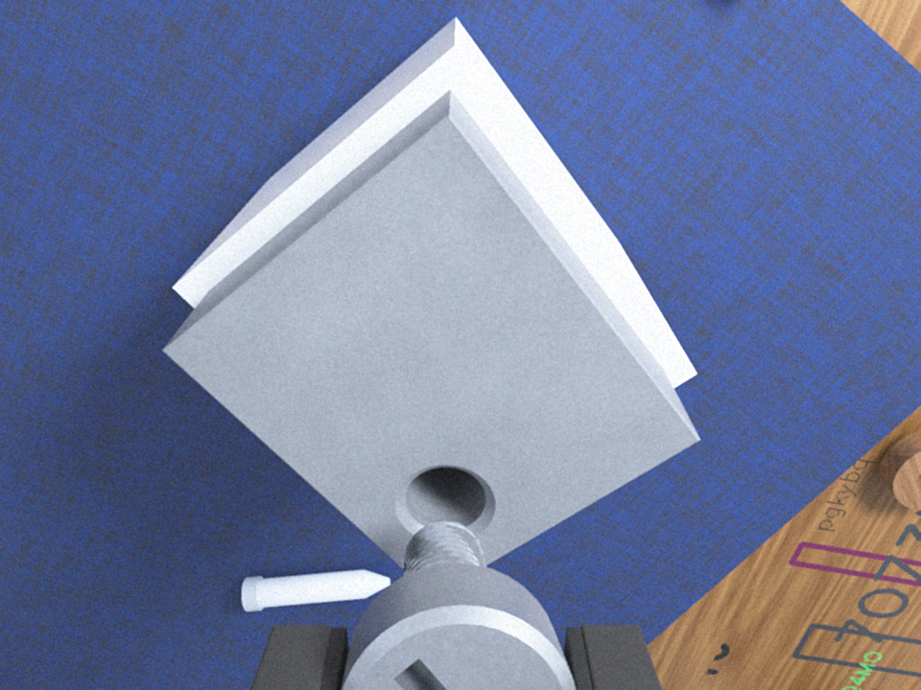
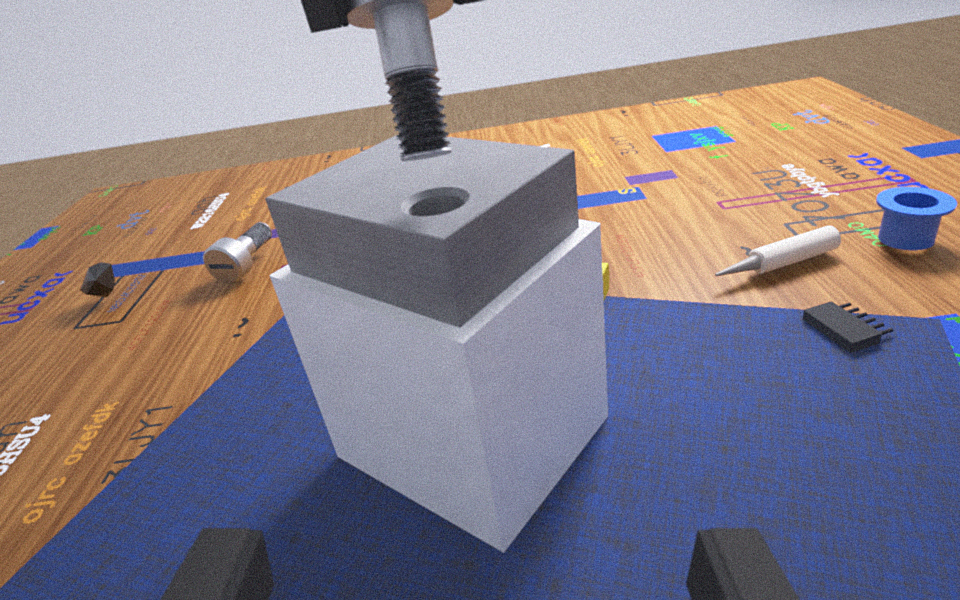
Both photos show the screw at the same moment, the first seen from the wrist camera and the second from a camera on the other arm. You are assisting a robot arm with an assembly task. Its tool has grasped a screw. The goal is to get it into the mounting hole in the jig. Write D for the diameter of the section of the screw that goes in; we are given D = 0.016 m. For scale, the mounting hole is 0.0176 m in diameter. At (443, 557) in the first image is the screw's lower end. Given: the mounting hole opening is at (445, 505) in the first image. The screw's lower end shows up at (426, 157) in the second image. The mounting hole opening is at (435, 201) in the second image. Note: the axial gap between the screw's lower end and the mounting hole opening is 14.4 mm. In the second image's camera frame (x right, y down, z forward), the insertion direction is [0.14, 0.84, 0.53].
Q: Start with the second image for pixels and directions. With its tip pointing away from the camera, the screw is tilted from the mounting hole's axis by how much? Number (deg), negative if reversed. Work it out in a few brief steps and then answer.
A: If it were straight, the screw would be seen about 72° from end-on
It's seen about 94° from end-on
Its rear end leans 94 - 72 = 22° away from the camera, so its tip points towards the camera
Final answer: -22
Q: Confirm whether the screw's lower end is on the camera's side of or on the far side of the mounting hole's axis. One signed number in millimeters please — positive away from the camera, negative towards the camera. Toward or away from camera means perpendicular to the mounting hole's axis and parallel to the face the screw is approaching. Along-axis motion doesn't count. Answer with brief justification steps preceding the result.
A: The second image: tip at (426, 157), mounting hole at (435, 201)
The first image: tip at (443, 557), mounting hole at (445, 505)
Let g be the gap along the axis, d the offset away from the second image's camera, and s the offset to the right in the second image
s ≈ 0.0 mm
In the second image it looks 12.9 mm out along the axis: 0.93 g + 0.38 d = 12.9
In the first image it looks 10.1 mm out along the axis: 0.64 g - 0.77 d + 0.07 s = 10.1
Solving: g = 14.4 mm, d = -1.2 mm
Final answer: -1.2
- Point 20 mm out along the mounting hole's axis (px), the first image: (444, 574)
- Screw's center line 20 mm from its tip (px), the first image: (448, 602)
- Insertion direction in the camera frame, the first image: [0.00, -0.46, 0.89]
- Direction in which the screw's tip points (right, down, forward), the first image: [-0.05, -0.10, 0.99]
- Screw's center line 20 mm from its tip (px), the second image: (413, 86)
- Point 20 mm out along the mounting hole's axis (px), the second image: (422, 137)
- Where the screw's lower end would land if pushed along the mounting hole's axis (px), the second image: (435, 202)
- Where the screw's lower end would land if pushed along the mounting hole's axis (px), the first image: (444, 510)
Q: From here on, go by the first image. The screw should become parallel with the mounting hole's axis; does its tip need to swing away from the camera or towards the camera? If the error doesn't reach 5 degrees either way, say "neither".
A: Towards
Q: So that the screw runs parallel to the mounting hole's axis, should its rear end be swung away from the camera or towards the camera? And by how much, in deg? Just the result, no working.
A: 22 degrees away
